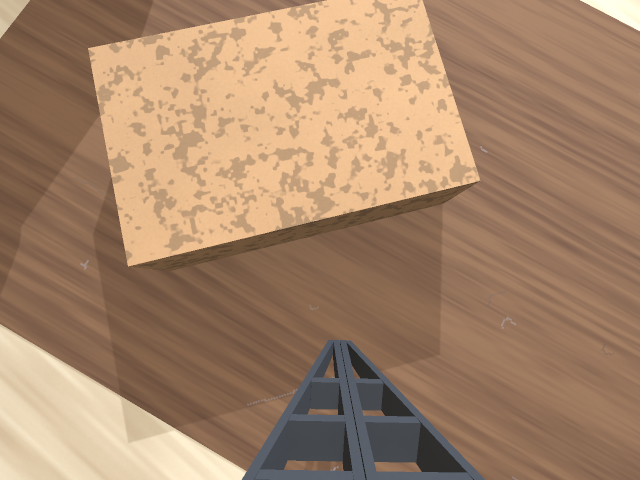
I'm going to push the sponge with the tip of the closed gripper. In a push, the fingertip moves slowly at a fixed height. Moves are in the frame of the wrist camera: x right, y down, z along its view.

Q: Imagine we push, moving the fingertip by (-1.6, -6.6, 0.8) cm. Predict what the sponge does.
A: It slides along with almost no turn.
